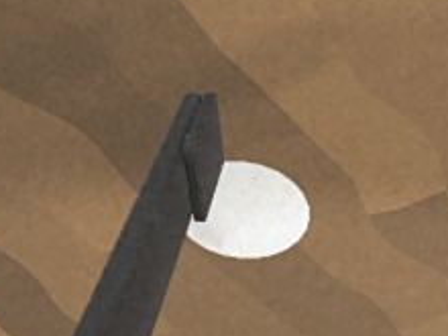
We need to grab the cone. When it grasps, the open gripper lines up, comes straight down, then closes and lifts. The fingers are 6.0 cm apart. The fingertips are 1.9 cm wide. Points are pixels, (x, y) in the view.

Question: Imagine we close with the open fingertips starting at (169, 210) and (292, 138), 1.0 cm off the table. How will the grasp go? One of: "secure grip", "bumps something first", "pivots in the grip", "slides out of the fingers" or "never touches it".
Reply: never touches it
